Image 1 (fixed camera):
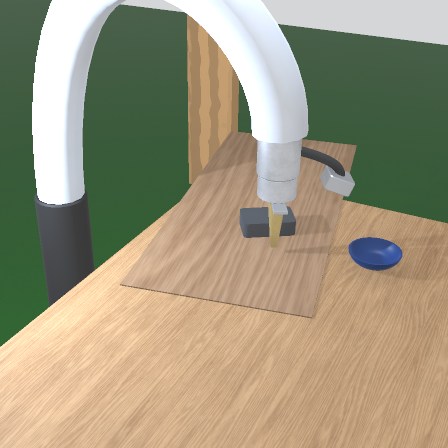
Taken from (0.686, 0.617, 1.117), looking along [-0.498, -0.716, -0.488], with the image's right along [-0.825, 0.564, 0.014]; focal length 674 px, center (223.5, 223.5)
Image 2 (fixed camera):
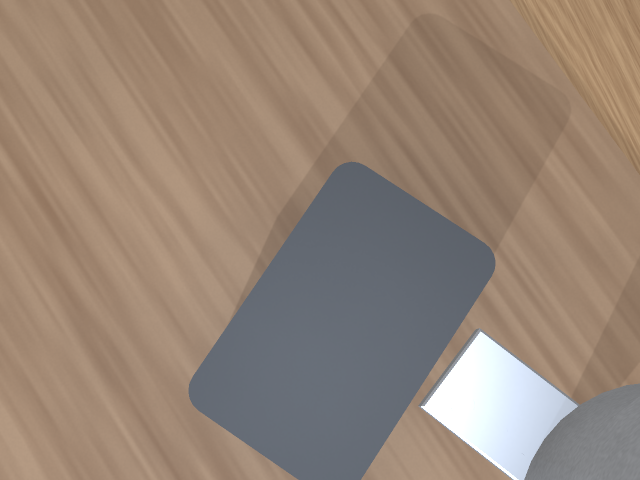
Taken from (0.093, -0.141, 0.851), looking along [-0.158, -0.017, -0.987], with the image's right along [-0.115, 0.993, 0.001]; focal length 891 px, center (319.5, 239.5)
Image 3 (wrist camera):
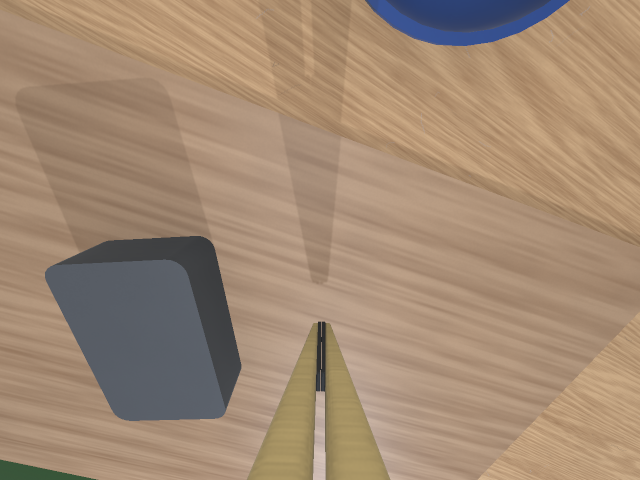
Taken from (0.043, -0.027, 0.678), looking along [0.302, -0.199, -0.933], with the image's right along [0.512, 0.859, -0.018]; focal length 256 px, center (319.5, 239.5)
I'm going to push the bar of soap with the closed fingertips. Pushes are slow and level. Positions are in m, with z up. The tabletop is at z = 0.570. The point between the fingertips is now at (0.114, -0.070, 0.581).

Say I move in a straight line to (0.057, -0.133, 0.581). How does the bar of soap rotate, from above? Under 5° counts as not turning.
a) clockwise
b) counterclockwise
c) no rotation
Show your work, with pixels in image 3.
The push goes from (321, 329) to (139, 297).
In image 3, it goes mostly left.
The center of mass is at (162, 331).
The push's line passes above the center of mass.
Pushing left, above the center of mass, turns it counterclockwise.
Answer: b
